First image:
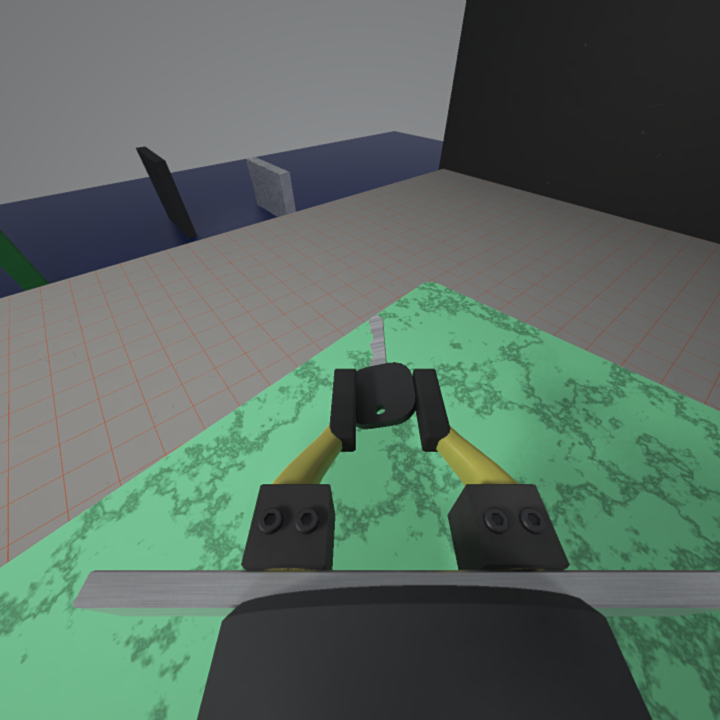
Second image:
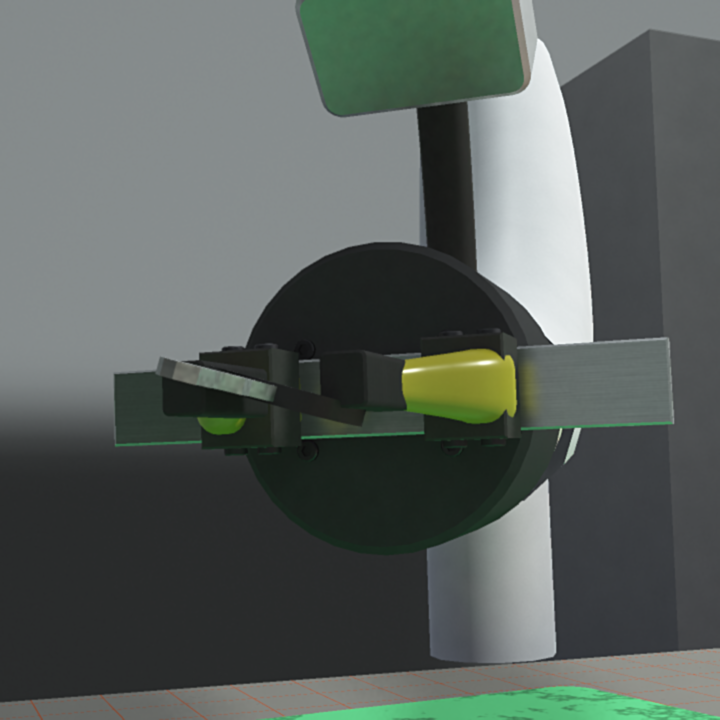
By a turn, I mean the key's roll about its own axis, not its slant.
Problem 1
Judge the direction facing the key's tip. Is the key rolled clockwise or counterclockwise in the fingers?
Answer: Clockwise
